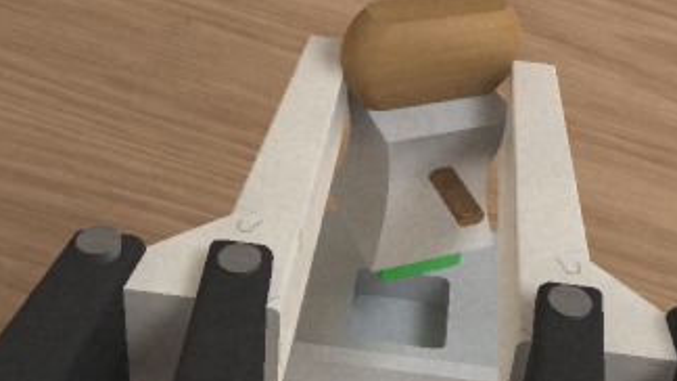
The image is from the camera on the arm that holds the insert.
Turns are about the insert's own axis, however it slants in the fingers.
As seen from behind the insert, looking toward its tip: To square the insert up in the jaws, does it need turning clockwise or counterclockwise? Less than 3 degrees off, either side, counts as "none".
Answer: clockwise
